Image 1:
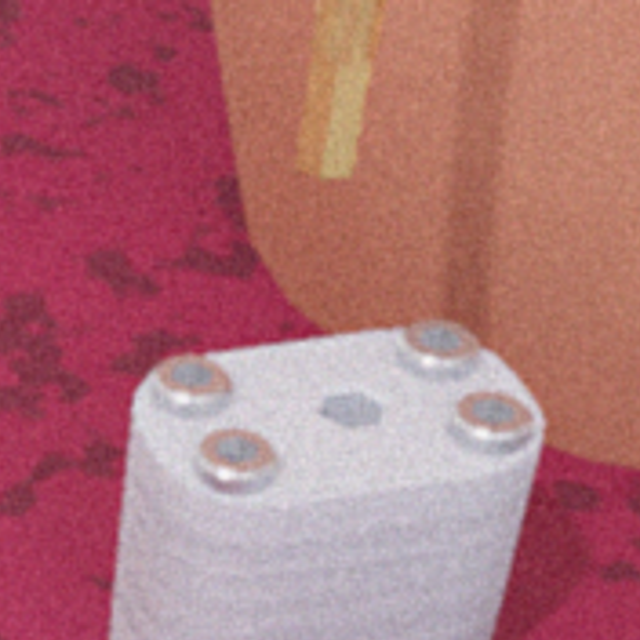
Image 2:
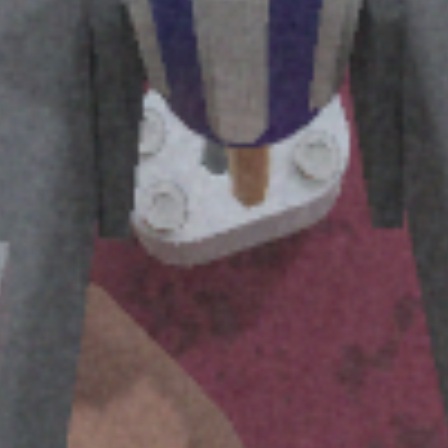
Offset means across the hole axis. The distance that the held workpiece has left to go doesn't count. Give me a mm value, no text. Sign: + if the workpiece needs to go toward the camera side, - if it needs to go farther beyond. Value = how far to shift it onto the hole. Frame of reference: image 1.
6.6

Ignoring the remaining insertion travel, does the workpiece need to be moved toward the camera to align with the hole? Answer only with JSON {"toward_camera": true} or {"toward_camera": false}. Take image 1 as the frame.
{"toward_camera": true}

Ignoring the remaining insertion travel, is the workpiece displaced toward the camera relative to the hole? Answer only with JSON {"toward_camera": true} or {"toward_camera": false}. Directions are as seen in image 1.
{"toward_camera": false}

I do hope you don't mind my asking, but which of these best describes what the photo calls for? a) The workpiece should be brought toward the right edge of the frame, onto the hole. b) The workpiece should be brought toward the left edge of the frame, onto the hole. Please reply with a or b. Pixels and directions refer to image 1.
a
